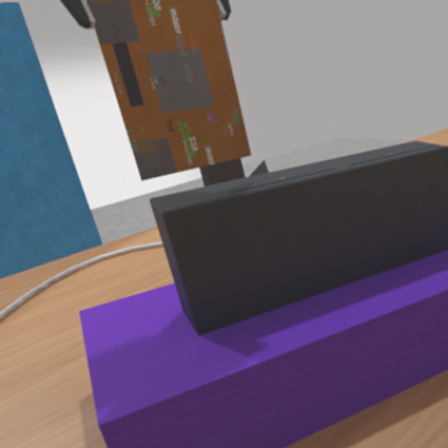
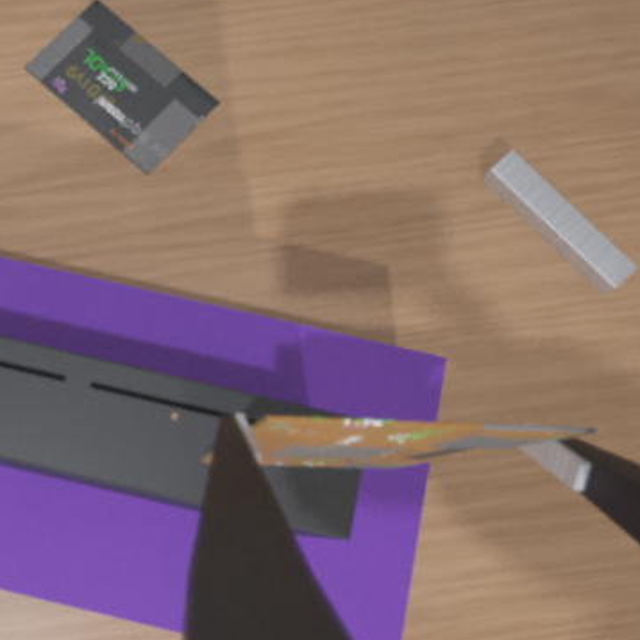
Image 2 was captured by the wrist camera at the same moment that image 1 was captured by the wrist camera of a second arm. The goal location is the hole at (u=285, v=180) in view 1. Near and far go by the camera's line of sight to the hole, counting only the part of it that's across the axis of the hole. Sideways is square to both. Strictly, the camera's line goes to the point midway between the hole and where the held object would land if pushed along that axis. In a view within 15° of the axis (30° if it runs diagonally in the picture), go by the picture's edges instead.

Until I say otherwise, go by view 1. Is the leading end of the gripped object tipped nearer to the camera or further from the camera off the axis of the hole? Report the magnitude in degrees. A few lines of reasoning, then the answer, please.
If it were straight, the gripped object would be seen about 81° from end-on
It's seen about 81° from end-on
Its top leans 81 - 81 = 0°
So: 0 deg

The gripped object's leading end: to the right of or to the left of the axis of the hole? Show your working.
Leading end at [199, 167], hole at [285, 180]
Gap along the axis ≈ 12.4 mm
Pushed straight in, it lands at [206, 192]
Its miss has a component of 79.8 px to the left
Scale that way ≈ 2.12 px/mm
Offset = 79.8 / 2.12 = 37.6 mm
So: Left

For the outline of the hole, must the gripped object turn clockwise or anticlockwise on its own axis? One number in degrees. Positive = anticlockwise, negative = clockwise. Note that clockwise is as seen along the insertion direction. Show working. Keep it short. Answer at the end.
Across its leading end, its midline runs from [144, 180] to [248, 156]
Matched to the hole, that would run from [141, 179] to [252, 157]
So it's rolled about 11° anticlockwise
So: -11

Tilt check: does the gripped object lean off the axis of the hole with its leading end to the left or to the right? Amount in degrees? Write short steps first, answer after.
Leading end at [199, 167]
50 mm back along its center line: [170, 57]
If it were straight, that would be at [170, 57]
The difference has a component of 0.0 px to the left
At about 2.42 px/mm, that's 0.0 / 2.42 = 0.0 mm
Its top leans asin(0.0 / 50) = 0° that way
So: 0 deg
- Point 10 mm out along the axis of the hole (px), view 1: [281, 160]
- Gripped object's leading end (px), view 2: [294, 464]
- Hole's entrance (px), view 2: [177, 404]
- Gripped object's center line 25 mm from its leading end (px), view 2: [320, 456]
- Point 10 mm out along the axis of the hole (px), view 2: [180, 399]
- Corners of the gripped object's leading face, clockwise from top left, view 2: [205, 459], [384, 465], [384, 468], [205, 462]
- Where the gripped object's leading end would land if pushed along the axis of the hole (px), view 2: [284, 467]
